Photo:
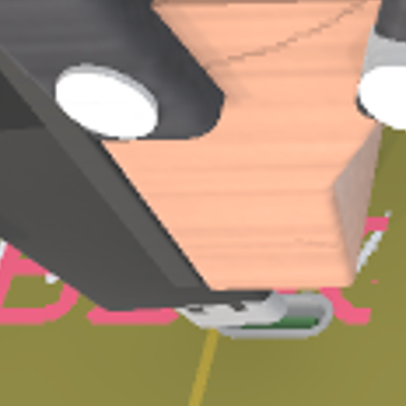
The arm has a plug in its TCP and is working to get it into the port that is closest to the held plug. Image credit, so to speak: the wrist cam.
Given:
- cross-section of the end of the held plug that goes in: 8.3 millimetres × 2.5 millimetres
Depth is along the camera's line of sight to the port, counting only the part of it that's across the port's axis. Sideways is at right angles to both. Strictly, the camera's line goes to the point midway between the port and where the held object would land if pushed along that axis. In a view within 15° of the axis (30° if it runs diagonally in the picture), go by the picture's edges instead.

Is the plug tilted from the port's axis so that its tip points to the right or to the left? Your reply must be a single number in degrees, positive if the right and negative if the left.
+9

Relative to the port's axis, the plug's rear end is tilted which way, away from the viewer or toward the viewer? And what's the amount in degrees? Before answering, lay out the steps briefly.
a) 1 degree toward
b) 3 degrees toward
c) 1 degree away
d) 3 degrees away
If it were straight, the plug would be seen about 42° from end-on
It's seen about 39° from end-on
Its rear end leans 42 - 39 = 3° toward the viewer, so its tip points away from the viewer
=> b
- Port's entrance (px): (273, 315)
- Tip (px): (241, 312)
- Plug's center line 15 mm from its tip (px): (132, 222)
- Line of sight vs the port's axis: 41 degrees
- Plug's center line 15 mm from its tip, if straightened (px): (155, 196)
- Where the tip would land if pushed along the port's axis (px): (249, 323)
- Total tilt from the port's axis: 10 degrees
